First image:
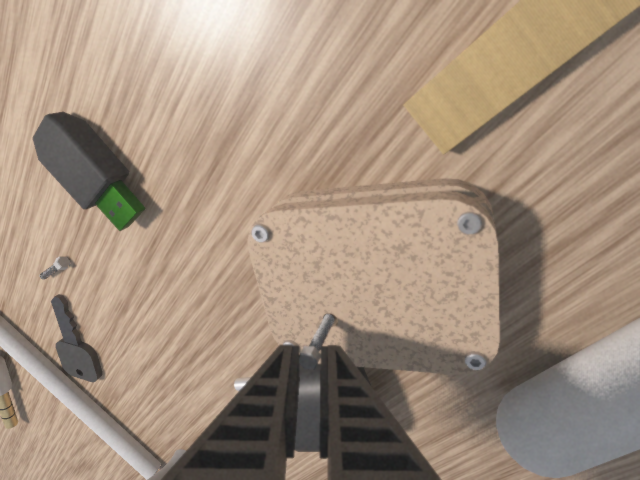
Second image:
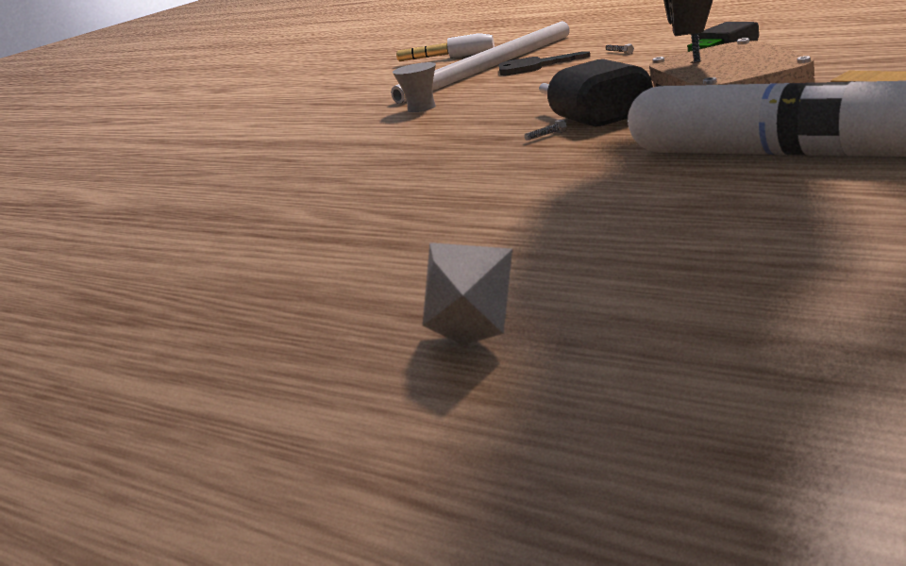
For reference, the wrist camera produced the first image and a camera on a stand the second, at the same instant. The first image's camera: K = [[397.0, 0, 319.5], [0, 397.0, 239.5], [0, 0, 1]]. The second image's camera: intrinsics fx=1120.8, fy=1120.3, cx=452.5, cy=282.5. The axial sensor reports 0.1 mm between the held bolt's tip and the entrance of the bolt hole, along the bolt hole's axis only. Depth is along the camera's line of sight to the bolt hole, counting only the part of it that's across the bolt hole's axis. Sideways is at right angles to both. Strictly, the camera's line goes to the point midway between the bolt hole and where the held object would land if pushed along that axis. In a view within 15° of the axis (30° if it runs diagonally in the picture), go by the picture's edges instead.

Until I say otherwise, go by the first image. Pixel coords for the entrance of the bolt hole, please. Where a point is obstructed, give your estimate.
x=330, y=320
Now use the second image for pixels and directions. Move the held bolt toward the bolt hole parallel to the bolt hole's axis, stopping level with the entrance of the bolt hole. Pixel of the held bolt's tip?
x=697, y=61
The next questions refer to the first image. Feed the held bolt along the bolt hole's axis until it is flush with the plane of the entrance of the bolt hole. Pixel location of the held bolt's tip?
x=329, y=318
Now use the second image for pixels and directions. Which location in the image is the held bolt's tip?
x=697, y=61
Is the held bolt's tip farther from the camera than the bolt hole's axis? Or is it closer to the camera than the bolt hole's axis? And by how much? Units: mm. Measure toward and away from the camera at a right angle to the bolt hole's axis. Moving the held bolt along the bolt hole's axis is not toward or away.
farther, 0.3 mm
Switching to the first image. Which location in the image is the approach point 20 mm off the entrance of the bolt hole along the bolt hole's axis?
x=304, y=371
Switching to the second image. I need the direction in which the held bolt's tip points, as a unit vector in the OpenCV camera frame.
[0.17, 0.91, 0.37]
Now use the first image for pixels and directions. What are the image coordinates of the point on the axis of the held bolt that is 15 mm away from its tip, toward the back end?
x=310, y=355
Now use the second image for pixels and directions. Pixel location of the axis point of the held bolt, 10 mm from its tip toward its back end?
x=694, y=35
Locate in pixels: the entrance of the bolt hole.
x=695, y=61
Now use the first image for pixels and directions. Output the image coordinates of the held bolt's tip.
x=329, y=318
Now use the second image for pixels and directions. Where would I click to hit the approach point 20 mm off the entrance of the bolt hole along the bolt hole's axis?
x=690, y=10
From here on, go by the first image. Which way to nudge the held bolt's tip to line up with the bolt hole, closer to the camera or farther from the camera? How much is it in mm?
farther, 0.5 mm
